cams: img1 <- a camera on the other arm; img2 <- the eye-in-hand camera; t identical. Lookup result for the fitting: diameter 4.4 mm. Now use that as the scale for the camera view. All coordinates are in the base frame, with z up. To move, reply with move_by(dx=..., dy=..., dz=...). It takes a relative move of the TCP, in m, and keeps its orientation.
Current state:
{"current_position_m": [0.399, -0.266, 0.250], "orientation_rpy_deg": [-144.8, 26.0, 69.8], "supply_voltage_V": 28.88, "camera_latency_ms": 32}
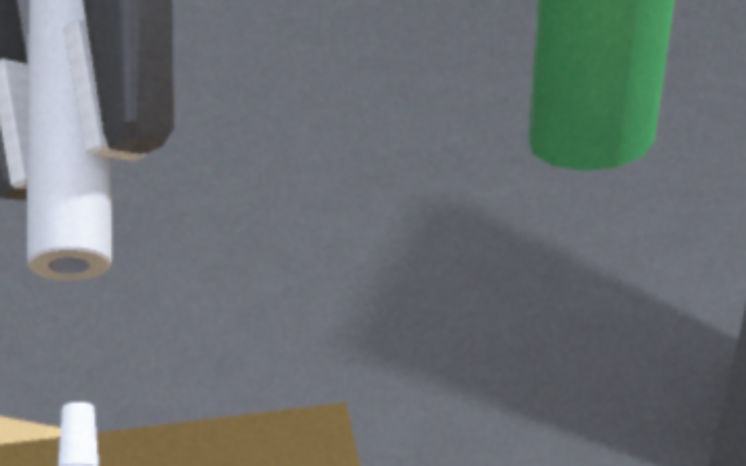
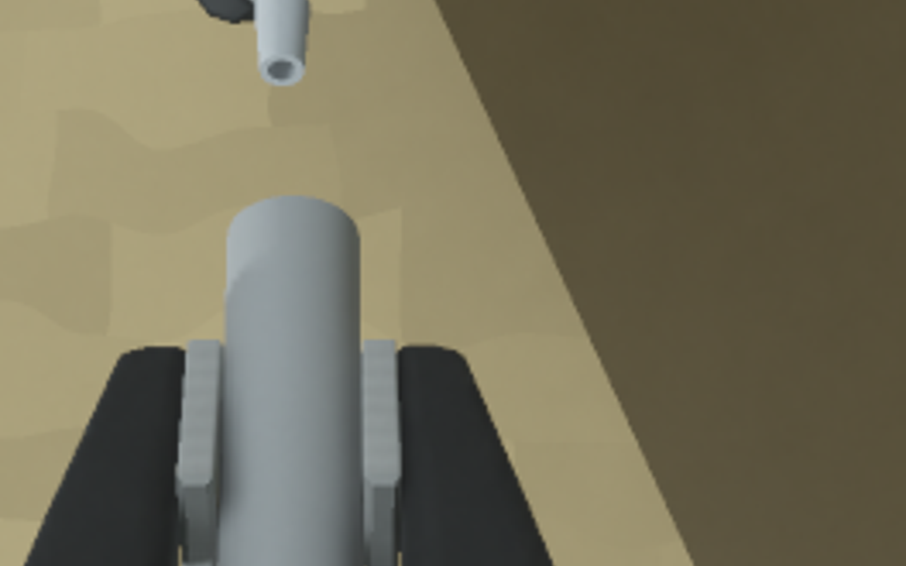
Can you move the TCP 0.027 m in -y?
move_by(dx=0.000, dy=-0.027, dz=0.000)
